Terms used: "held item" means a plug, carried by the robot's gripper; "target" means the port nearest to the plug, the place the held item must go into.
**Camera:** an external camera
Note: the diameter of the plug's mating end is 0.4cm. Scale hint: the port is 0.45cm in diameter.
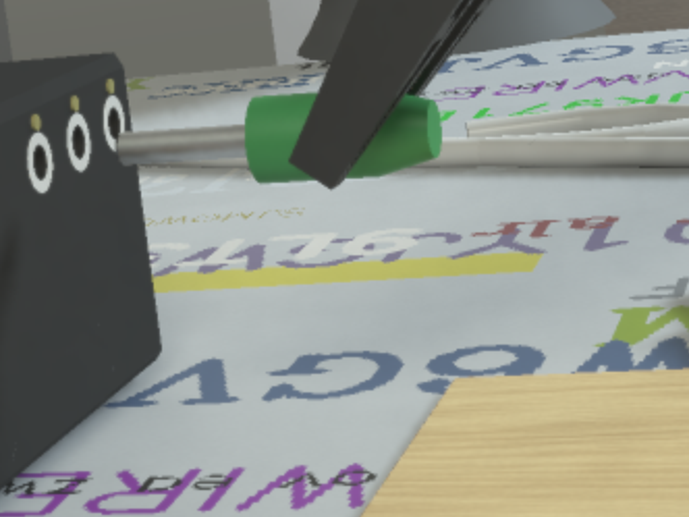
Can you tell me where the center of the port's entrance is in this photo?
(39, 162)
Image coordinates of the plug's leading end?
(119, 148)
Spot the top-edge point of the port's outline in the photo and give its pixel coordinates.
(38, 144)
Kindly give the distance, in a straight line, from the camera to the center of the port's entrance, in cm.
28.4 cm
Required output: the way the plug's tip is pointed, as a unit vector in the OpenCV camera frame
[-0.93, 0.06, 0.36]
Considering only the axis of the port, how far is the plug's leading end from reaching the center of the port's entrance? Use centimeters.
1.08 cm
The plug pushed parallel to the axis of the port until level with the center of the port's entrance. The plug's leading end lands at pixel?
(38, 154)
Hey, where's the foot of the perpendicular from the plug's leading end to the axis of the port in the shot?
(120, 156)
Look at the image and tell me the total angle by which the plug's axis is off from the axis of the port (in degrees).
1°
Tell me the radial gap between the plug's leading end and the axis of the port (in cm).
0.10 cm
